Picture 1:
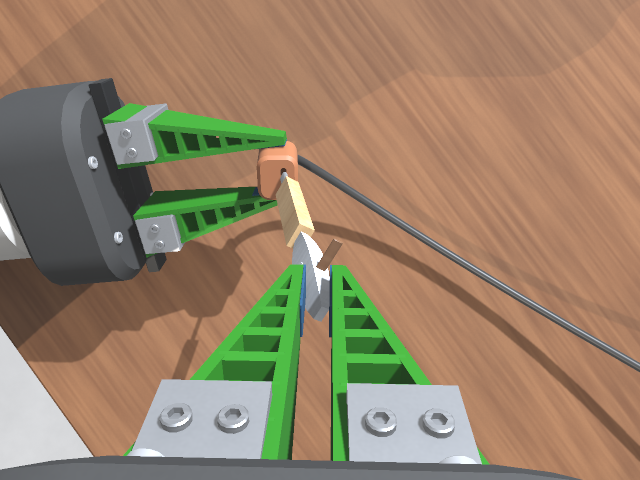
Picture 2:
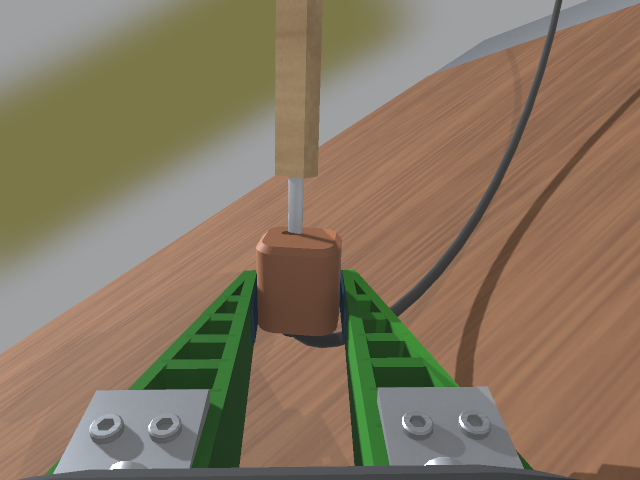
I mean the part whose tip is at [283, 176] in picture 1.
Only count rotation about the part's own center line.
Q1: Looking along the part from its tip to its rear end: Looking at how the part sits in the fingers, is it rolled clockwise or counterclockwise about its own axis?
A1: counterclockwise
